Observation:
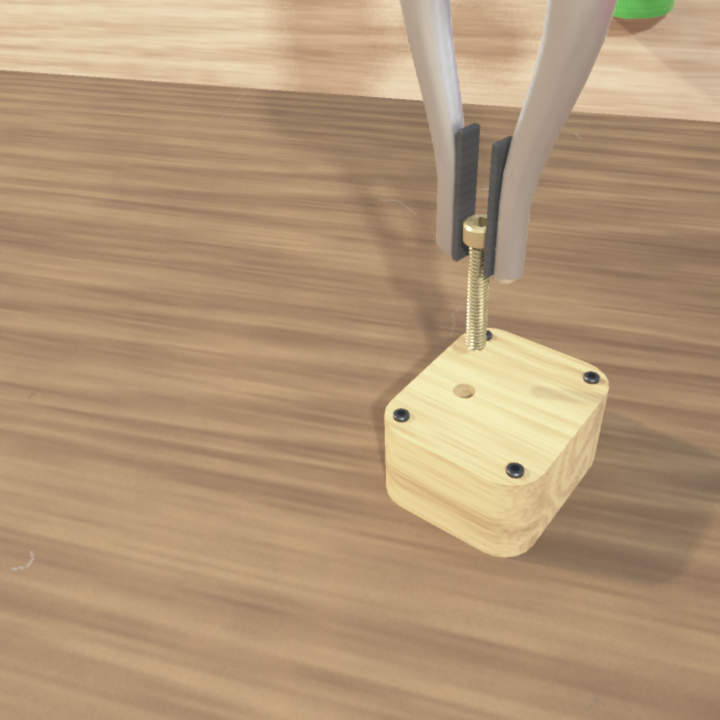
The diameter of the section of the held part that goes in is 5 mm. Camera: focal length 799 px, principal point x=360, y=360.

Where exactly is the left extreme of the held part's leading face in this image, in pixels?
x=465, y=346

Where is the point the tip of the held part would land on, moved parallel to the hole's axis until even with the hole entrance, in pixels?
x=473, y=383

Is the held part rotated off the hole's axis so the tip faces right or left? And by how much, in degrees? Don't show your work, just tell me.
Right, 1°

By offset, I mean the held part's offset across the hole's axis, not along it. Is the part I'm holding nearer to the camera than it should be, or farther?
It's farther than it should be.

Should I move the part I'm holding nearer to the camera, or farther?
I should move it nearer.

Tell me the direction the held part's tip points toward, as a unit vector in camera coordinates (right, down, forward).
[0.06, 0.77, 0.64]

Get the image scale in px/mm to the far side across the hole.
2.6

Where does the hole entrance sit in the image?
x=464, y=390

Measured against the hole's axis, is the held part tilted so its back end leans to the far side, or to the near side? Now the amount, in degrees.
Near side, 1°

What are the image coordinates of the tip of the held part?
x=475, y=346

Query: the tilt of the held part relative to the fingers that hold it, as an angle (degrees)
1°

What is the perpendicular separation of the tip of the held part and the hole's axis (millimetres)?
4 mm
